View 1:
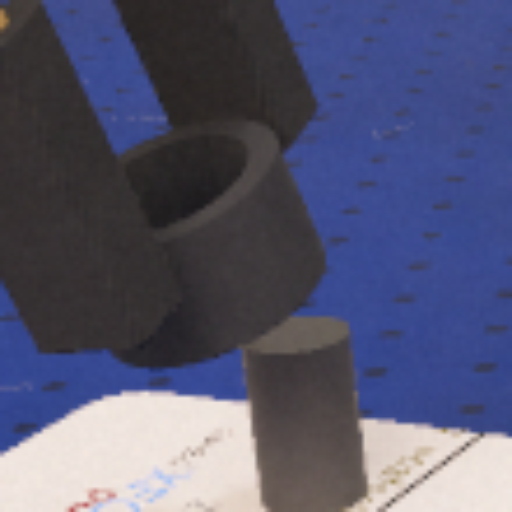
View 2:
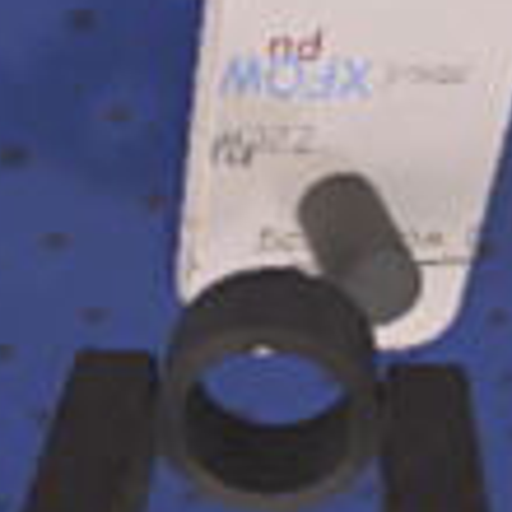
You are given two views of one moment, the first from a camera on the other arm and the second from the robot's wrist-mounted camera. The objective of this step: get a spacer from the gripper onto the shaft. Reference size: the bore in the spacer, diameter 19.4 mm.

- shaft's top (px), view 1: (294, 334)
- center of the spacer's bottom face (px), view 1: (216, 298)
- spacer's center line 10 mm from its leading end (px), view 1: (179, 221)
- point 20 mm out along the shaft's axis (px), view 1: (273, 163)
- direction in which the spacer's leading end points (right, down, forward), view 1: [0.34, 0.76, 0.55]
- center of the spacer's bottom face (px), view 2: (274, 358)
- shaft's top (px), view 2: (378, 291)
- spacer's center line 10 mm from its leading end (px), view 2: (269, 404)
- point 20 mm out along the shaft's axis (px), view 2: (428, 392)
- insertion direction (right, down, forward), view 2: [-0.29, -0.67, 0.68]
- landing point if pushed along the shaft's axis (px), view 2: (256, 308)
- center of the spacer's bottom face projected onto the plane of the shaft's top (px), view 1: (228, 386)
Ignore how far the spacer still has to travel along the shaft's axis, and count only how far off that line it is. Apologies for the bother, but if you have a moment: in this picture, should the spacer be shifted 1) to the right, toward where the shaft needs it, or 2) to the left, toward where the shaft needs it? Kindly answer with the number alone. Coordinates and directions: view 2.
1
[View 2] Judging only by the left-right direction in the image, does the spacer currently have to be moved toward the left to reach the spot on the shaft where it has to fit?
No
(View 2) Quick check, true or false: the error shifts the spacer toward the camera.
True
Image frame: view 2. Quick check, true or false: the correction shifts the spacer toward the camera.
False
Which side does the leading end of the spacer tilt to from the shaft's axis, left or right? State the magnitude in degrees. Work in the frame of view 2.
12 degrees right
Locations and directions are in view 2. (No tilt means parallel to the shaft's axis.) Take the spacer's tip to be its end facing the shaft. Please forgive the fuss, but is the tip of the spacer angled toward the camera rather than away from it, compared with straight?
No
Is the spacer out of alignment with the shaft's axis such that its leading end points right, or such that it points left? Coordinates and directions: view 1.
right
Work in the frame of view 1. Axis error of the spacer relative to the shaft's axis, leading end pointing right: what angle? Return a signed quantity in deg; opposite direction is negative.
16
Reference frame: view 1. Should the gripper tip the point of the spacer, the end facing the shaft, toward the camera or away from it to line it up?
Toward the camera
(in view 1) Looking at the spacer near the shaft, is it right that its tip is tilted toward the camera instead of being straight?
No
